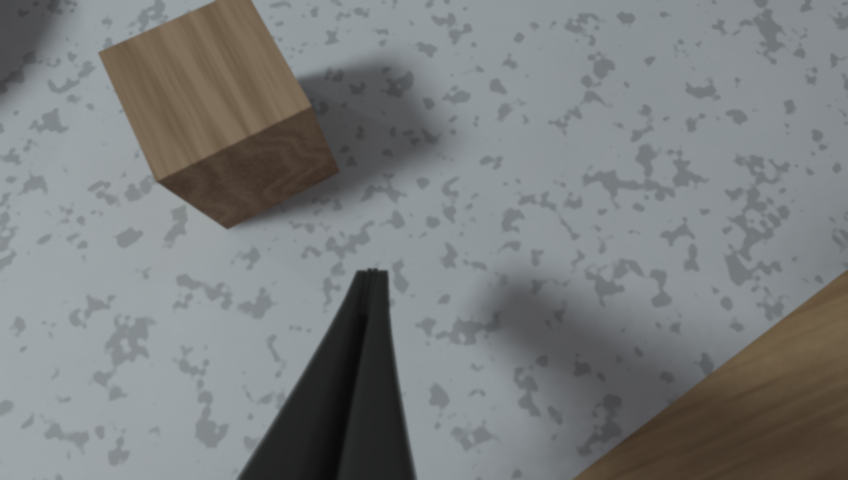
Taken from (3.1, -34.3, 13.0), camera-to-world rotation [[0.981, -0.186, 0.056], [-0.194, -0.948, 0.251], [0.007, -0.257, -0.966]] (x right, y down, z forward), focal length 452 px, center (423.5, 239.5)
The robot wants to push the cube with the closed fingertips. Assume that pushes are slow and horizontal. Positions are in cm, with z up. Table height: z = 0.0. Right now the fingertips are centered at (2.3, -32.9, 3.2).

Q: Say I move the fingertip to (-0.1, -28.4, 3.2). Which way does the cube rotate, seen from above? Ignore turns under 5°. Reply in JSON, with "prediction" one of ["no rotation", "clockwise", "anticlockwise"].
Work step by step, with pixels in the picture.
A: The push goes from (374, 300) to (244, 133).
In the picture, it goes mostly up.
The center of mass is at (235, 120). Projected to the push's height, it's at (213, 92).
The push's line passes through the center of mass.
Pushing up, through the center of mass, slides it with almost no turn.
Answer: {"prediction": "no rotation"}

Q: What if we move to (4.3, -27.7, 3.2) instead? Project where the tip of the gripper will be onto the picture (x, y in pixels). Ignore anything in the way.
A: (418, 79)
